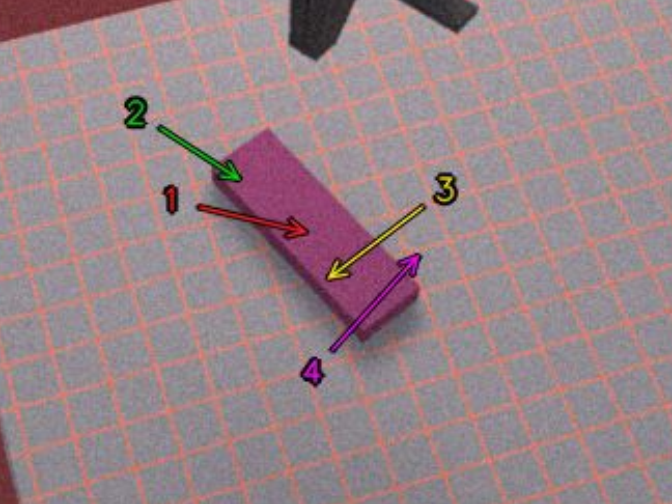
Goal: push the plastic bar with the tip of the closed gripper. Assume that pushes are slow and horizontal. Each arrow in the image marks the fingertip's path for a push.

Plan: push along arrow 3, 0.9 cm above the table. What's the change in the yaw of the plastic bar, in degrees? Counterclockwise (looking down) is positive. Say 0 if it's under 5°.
-32
